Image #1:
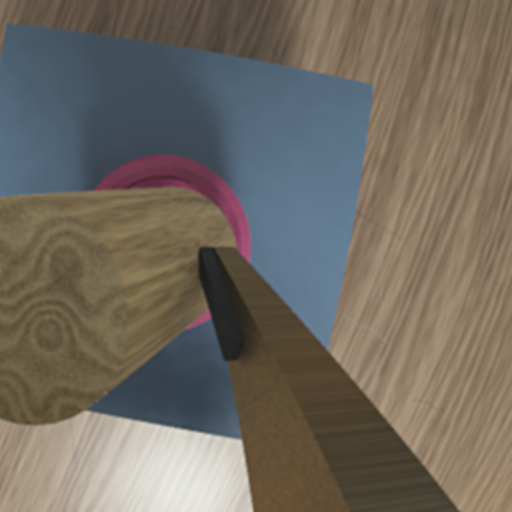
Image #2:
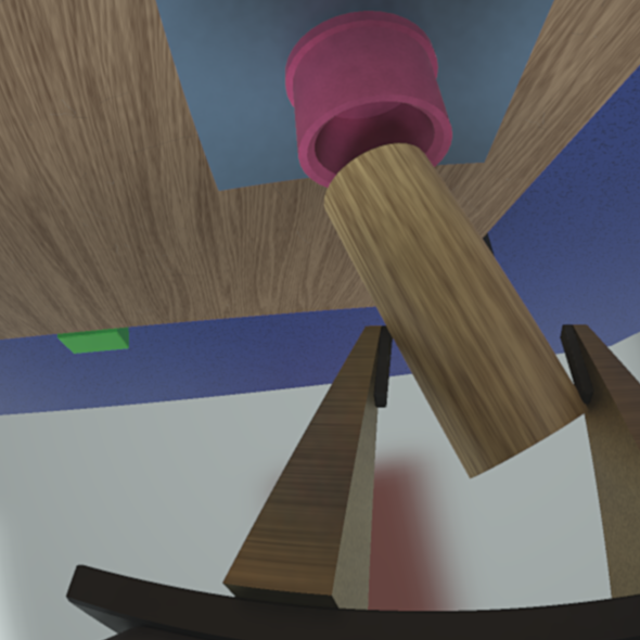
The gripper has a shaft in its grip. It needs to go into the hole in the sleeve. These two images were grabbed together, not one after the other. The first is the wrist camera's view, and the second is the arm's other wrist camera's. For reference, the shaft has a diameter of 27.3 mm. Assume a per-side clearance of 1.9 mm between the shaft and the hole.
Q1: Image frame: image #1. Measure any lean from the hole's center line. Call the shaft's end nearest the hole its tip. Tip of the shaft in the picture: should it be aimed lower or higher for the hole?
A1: lower
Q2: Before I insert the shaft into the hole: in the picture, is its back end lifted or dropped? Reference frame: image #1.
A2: Dropped
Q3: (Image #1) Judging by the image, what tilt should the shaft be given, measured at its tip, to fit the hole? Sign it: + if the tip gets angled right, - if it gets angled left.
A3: -16°
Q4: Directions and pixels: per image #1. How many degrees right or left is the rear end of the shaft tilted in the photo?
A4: 16° left.
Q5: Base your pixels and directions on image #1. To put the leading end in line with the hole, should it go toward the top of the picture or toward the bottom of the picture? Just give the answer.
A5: Up
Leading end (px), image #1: (172, 253)
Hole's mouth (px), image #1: (163, 245)
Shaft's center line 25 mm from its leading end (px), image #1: (134, 268)
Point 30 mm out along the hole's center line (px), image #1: (166, 256)
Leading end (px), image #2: (377, 185)
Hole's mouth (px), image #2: (376, 149)
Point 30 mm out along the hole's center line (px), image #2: (397, 252)
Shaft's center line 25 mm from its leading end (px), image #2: (426, 267)
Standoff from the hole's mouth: 12 mm
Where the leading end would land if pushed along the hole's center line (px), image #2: (369, 148)
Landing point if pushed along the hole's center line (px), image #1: (170, 249)
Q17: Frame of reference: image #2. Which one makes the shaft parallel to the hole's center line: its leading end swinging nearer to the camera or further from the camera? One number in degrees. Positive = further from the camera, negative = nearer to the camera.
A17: -1
